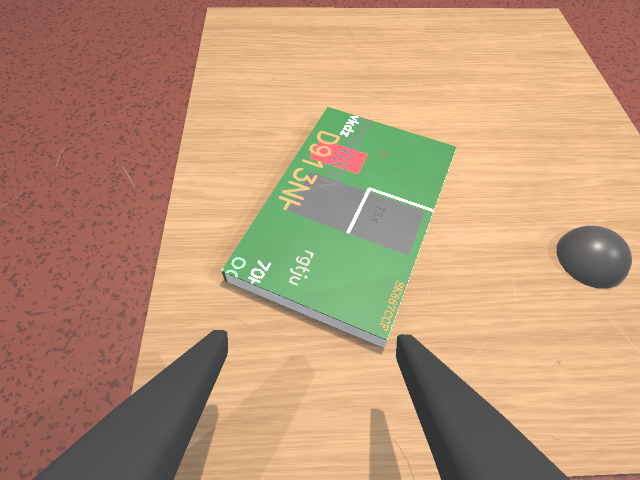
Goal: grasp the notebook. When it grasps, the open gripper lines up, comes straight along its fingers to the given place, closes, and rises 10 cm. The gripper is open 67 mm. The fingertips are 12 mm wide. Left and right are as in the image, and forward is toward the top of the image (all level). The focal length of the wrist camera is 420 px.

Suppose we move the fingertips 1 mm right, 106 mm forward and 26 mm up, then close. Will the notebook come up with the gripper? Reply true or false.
false

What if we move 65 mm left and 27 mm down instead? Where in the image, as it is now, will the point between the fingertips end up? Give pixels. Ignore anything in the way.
(166, 363)

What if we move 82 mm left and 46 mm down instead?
(143, 375)
